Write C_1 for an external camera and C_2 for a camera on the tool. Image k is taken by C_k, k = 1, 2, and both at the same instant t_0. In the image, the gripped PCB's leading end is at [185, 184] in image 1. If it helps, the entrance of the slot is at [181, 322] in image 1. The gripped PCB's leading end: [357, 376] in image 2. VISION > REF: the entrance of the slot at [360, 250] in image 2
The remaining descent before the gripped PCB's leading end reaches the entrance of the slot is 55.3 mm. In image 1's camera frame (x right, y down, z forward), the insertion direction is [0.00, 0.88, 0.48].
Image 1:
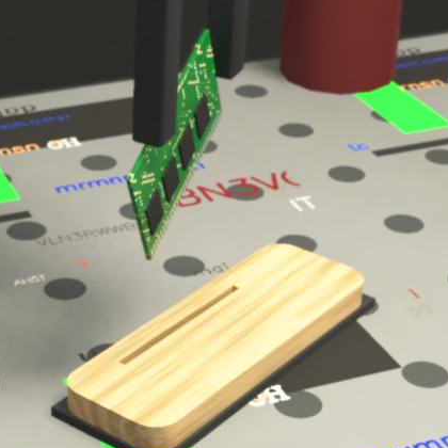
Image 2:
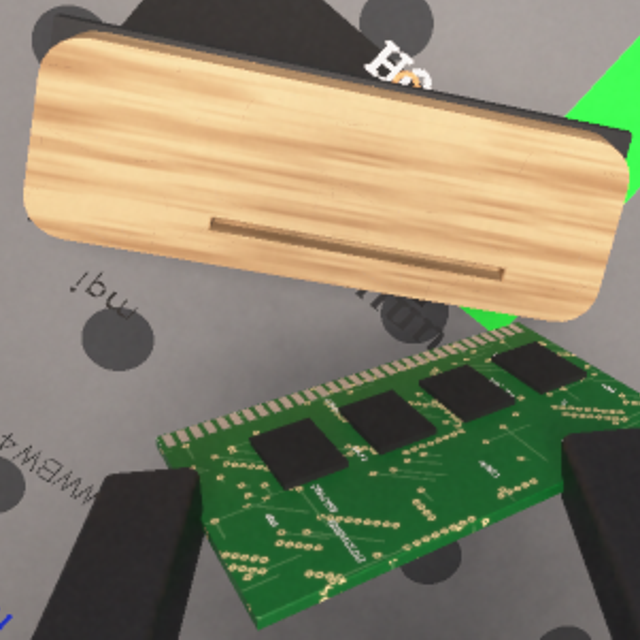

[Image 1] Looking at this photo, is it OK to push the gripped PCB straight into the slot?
Not yet. Tilt the gripped PCB's tail end 8° right and 25° farther from the camera, pivoting on its leading end. Roll it 14° clockwise, as seen from its tail end. Then guide it straight in.
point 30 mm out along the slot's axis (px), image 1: [183, 250]
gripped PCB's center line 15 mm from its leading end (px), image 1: [180, 157]
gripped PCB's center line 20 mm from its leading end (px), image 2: [417, 430]
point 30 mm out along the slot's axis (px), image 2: [360, 309]
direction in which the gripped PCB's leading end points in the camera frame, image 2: [-0.53, -0.16, 0.83]
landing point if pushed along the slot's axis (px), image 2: [358, 250]
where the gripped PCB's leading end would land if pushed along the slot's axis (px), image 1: [182, 322]
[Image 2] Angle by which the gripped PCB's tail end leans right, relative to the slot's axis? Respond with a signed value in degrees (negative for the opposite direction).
+26
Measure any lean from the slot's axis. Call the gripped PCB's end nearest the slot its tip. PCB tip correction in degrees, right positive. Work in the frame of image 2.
26
